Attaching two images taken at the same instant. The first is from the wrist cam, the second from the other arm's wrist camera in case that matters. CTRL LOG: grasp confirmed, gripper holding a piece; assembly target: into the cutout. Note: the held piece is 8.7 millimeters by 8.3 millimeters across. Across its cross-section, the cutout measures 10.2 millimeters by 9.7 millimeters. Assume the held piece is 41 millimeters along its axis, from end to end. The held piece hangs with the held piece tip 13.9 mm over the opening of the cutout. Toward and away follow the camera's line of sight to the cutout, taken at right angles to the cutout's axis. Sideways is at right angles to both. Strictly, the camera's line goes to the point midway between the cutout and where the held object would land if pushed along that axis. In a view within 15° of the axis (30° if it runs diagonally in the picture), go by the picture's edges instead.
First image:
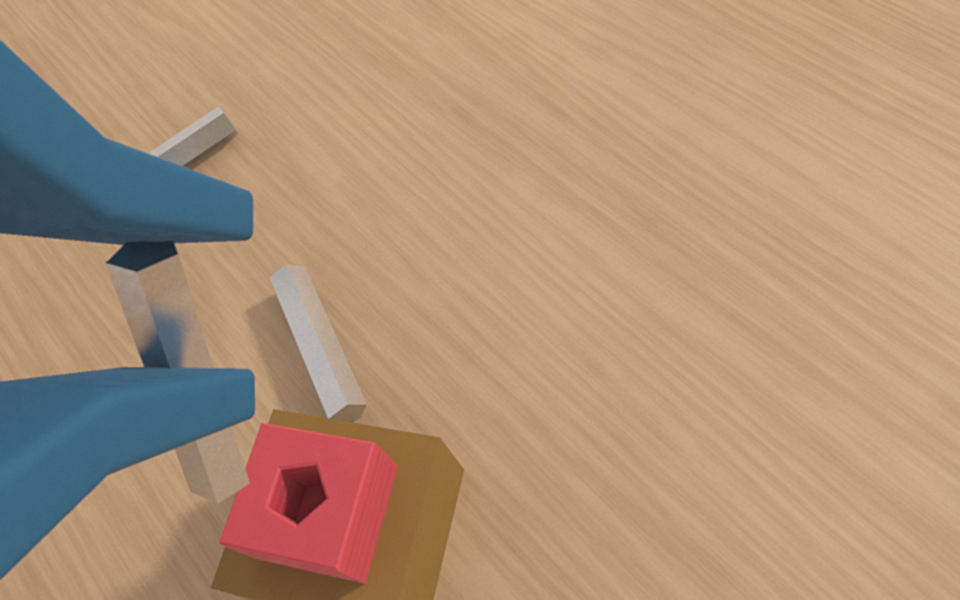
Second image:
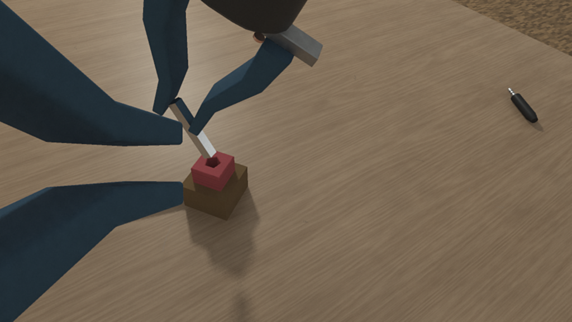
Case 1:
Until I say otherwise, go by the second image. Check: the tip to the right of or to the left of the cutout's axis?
Left
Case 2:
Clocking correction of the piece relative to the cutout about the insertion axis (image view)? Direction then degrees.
CW 7 deg
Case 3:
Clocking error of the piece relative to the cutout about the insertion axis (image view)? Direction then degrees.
CCW 7 deg
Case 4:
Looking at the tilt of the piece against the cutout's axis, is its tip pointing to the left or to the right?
Right
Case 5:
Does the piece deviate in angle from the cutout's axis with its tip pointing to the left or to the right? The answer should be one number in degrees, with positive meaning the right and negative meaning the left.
23
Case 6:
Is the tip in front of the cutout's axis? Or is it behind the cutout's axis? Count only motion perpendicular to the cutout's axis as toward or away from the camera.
In front
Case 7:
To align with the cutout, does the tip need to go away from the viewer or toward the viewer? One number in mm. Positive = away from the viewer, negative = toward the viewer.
6.4
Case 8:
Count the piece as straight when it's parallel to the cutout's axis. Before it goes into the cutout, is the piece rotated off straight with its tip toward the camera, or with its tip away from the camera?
It's rotated with its tip toward the camera.
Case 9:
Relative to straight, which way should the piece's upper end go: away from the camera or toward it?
Its upper end should go toward the camera.
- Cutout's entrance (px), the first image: (296,492)
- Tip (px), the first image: (221,480)
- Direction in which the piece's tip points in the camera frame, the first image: [0.05, 0.82, 0.57]
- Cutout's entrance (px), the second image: (212,162)
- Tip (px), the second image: (210,154)
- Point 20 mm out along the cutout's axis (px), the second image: (209,140)
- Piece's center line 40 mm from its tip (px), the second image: (175,101)
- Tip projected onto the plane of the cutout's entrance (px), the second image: (212,169)
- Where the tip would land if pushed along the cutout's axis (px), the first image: (260,502)
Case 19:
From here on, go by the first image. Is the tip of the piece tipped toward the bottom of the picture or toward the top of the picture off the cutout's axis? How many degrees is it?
Down, 28°
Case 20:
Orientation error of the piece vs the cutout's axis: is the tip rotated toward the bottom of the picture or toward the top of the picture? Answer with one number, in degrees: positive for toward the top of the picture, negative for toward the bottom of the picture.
-28
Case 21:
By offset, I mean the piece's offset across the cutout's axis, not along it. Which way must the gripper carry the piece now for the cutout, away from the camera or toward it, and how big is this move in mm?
Toward the camera, 4.8 mm.
